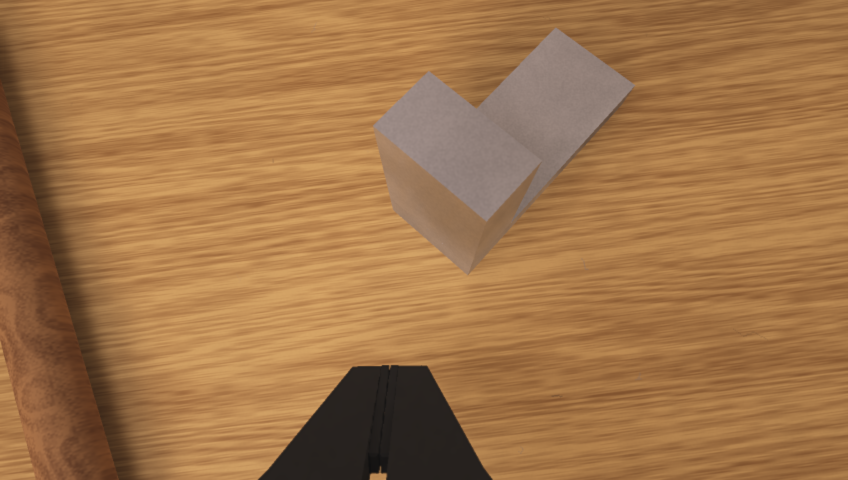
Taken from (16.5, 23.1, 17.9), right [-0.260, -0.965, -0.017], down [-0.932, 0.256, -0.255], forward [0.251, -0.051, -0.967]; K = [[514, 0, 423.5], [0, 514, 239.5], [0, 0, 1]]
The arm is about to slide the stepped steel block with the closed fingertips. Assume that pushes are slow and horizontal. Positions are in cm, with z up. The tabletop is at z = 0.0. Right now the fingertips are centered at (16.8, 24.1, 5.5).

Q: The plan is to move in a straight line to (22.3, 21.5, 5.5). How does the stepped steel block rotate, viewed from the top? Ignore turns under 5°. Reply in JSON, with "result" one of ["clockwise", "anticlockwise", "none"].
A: {"result": "clockwise"}
